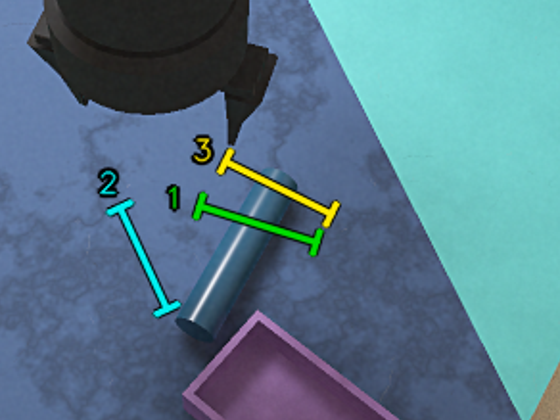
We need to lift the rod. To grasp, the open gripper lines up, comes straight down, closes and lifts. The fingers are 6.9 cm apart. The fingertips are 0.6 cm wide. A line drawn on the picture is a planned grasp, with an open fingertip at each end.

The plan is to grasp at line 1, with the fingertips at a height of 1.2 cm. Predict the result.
It's held firmly, and lifts cleanly.
